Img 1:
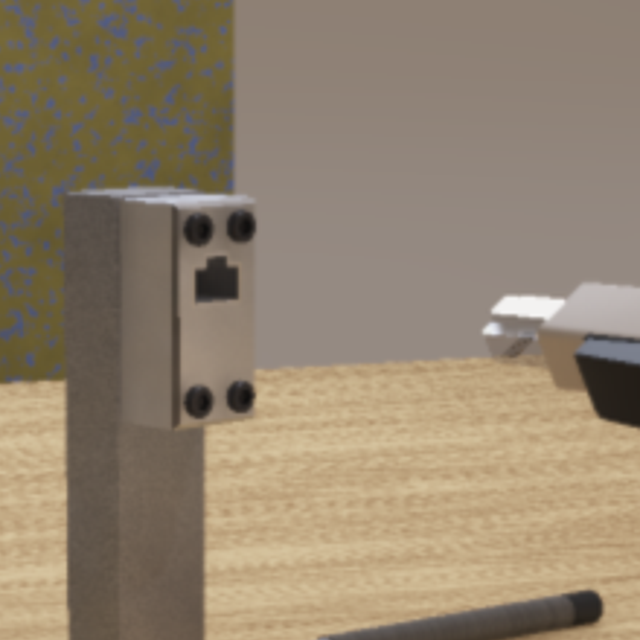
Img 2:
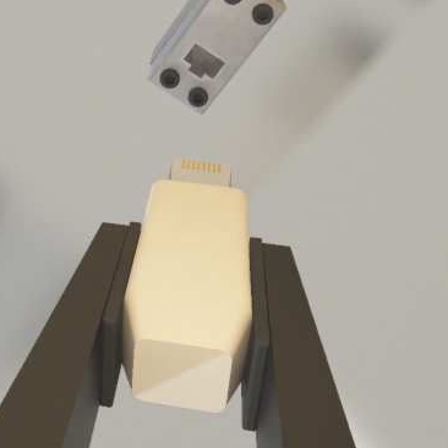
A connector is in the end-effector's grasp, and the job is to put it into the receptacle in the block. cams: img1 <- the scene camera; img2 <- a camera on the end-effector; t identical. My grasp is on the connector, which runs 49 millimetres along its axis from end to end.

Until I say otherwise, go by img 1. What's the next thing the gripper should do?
Tilt the connector's rear end 2° to the near side, pivoting on its tip. Turn it 30° clockwise, as seen from its rear end. Shift the connector 2.7 mm toward the top of the picture and 2.1 mm to the near side. Then push it straight in.
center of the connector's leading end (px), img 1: (506, 329)
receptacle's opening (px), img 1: (216, 284)
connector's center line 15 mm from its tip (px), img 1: (570, 336)
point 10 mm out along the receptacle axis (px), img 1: (249, 287)
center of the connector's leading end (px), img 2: (200, 175)
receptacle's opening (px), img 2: (204, 61)
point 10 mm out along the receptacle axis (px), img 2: (203, 71)
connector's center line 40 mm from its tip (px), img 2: (186, 319)
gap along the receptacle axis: 78.2 mm
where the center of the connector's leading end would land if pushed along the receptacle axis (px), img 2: (205, 51)
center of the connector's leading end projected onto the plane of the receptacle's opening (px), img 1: (222, 298)
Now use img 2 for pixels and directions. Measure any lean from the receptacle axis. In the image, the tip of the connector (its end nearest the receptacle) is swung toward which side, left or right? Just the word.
right
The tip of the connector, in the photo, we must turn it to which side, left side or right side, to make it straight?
left
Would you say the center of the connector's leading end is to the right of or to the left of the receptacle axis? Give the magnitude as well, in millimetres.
right, 0.3 mm
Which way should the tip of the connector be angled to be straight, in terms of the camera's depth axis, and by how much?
Toward the camera, 2°
